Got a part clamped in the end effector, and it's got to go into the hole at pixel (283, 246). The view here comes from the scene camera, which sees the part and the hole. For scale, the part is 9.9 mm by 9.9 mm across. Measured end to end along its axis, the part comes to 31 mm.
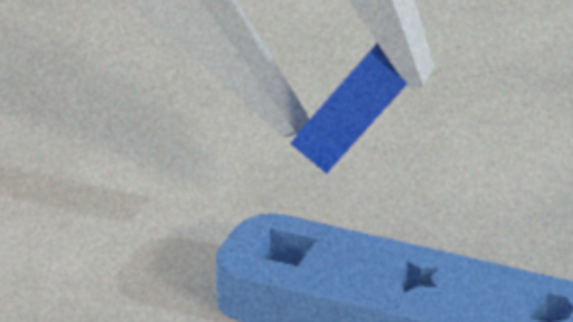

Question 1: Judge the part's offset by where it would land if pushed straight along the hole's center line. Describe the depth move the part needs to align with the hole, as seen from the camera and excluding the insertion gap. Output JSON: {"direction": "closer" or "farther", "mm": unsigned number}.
{"direction": "closer", "mm": 16}
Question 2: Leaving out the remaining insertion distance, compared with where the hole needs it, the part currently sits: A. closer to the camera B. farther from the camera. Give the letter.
B
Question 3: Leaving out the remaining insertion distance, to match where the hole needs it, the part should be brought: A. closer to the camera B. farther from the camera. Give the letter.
A
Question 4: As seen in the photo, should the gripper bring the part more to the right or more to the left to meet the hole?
It should bring it more to the left.
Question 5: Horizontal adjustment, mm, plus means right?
-7 mm
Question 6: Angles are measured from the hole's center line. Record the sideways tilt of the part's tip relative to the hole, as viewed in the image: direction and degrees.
Left, 31.7°
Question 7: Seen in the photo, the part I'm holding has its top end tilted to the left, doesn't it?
No
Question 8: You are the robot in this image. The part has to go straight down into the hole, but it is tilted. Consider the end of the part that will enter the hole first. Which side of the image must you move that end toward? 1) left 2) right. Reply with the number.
2
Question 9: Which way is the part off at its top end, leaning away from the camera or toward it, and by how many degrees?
Toward the camera, 13.1°
